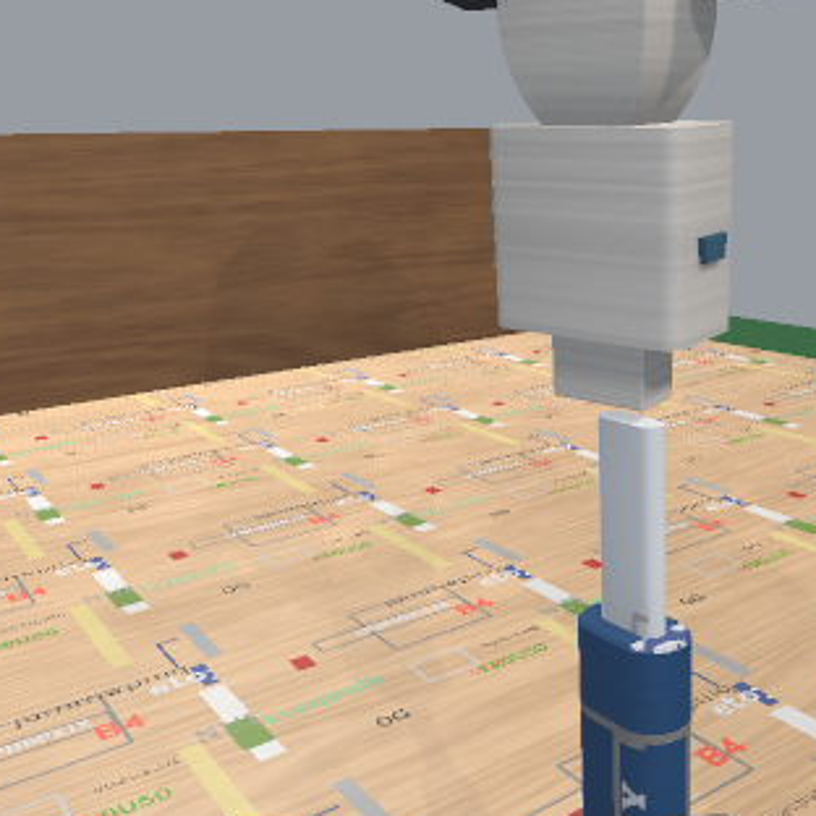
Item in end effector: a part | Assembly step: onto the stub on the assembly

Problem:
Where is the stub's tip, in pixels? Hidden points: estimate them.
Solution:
[631, 419]

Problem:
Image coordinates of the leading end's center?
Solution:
[612, 396]

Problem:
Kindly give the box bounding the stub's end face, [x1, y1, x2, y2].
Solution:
[598, 410, 665, 428]

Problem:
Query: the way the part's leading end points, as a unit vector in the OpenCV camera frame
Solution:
[0.02, 0.95, 0.31]

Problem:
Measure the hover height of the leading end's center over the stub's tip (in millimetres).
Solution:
3

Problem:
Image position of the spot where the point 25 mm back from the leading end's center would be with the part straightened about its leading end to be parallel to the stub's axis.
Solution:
[609, 236]

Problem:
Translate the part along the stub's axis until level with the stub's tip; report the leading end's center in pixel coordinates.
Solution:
[612, 412]

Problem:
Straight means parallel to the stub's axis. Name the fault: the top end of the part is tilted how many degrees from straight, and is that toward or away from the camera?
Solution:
3.6 degrees toward the camera

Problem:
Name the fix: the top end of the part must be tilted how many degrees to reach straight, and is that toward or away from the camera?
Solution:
3.6 degrees away from the camera

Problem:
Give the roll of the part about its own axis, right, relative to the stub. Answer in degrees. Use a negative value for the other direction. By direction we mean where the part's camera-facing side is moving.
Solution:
14.3

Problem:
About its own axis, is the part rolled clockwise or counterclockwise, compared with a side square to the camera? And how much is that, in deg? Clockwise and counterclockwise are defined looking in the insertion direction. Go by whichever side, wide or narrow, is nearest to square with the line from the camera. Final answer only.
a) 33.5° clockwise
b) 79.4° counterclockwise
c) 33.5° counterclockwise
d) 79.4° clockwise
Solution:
a

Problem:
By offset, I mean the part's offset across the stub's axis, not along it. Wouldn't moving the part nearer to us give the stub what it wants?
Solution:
Yes

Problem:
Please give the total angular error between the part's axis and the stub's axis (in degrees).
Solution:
3.7
